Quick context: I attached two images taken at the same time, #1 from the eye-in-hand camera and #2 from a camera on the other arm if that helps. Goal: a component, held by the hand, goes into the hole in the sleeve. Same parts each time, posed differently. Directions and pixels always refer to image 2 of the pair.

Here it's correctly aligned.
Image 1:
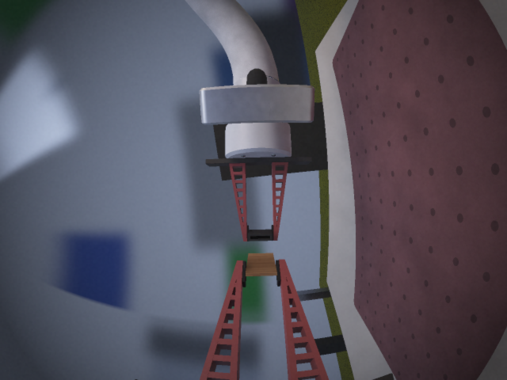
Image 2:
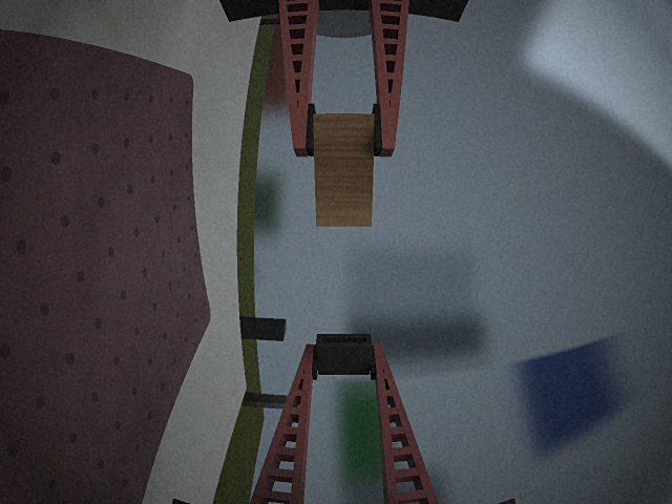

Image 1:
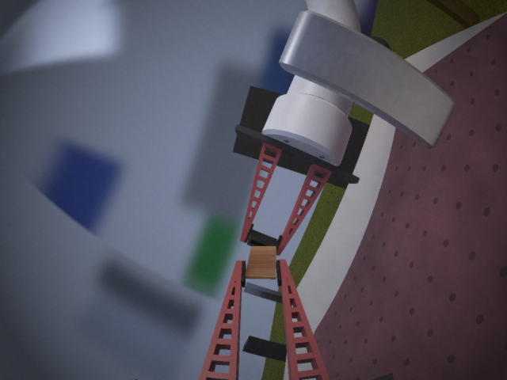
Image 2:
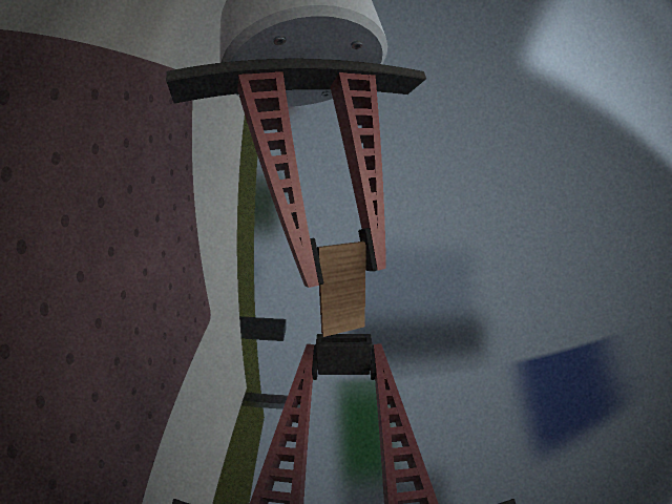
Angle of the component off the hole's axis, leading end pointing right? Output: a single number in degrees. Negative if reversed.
1
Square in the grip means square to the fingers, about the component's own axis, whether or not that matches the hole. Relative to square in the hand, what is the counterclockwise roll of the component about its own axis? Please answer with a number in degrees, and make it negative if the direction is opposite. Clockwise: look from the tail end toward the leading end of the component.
1
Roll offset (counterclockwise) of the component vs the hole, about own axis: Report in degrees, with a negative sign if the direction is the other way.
24
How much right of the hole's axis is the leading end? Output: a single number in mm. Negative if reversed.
-0.1

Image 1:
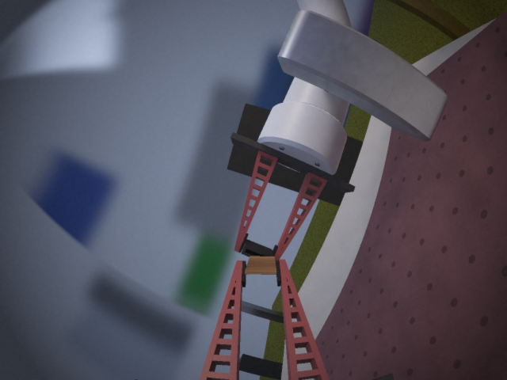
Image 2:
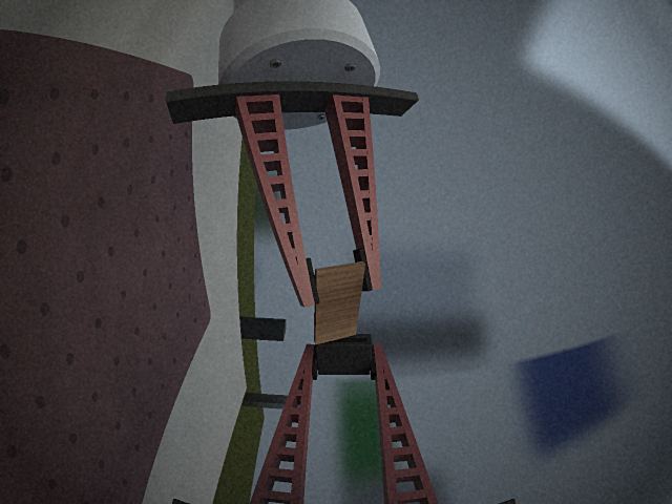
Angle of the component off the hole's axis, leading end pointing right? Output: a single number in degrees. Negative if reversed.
-4
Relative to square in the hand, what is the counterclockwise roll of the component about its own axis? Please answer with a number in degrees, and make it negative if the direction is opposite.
-1
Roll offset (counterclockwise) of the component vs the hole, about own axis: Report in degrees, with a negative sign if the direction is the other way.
23
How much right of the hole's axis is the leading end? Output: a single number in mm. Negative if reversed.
-4.3
